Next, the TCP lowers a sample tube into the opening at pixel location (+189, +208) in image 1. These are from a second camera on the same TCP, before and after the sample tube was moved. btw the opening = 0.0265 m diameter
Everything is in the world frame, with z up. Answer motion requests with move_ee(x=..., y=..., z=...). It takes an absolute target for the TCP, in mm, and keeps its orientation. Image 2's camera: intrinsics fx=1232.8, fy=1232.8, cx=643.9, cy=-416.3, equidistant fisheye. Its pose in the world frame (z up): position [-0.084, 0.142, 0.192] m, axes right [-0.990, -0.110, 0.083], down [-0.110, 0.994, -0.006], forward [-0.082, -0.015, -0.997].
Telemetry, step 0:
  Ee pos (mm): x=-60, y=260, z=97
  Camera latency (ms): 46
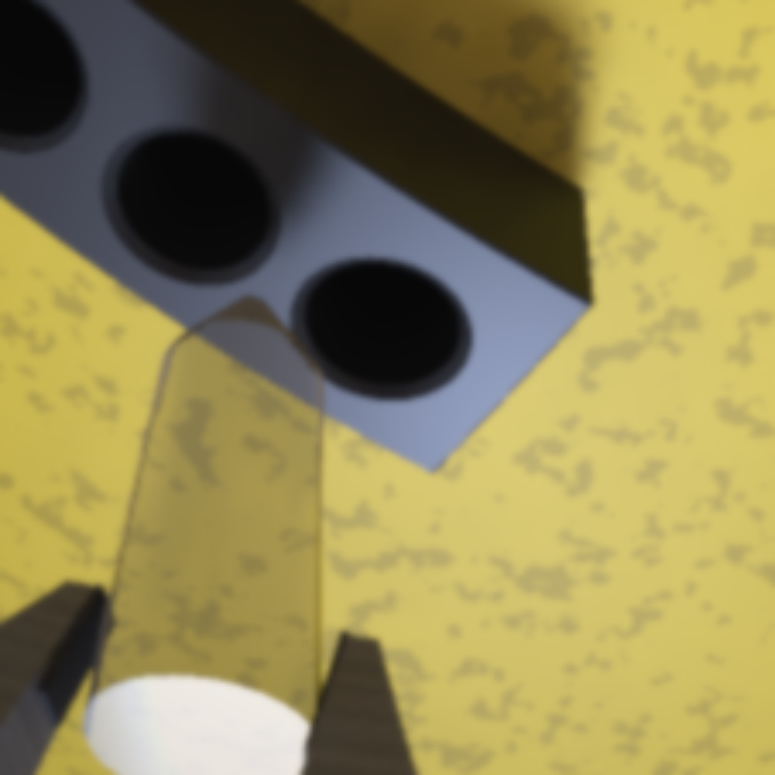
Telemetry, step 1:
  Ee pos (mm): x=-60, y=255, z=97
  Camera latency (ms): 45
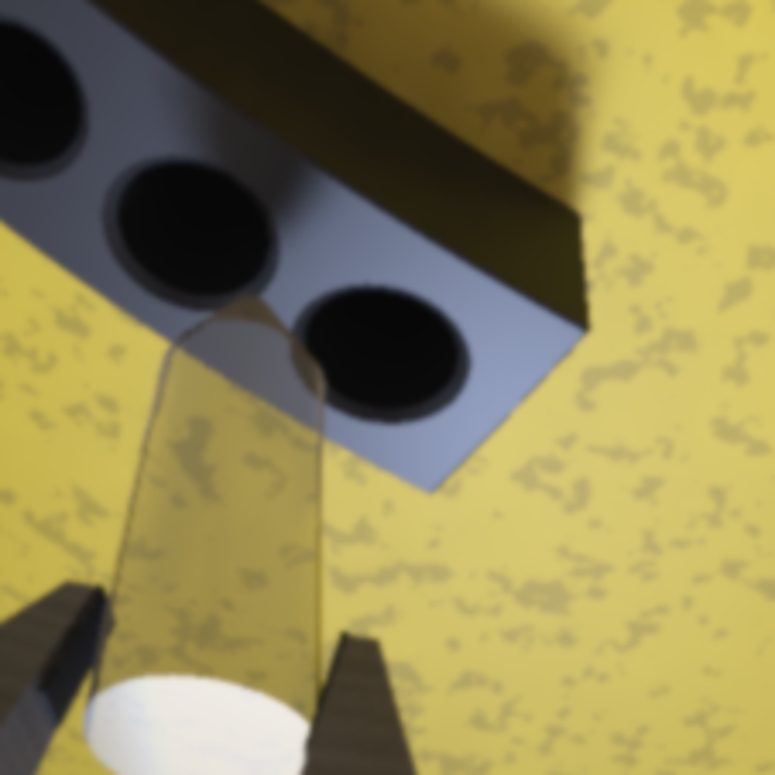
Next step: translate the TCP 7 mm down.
move_ee(x=-60, y=255, z=90)

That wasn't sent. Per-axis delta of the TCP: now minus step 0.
x=0, y=-5, z=0
